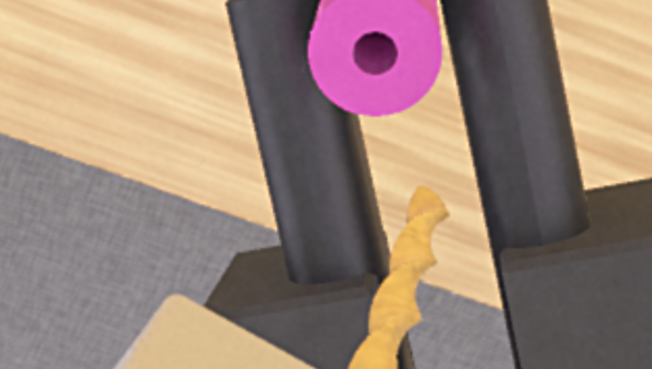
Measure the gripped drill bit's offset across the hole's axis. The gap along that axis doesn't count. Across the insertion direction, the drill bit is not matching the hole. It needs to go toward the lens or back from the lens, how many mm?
Toward the lens, 6.6 mm.
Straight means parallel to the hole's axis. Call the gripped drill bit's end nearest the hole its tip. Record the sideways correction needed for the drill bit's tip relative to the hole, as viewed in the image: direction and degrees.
Left, 8°
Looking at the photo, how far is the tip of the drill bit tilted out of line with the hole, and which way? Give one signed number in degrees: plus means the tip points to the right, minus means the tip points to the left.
8°
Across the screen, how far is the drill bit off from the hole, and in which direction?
5.3 mm to the right
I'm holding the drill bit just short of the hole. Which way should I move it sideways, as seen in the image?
Left.
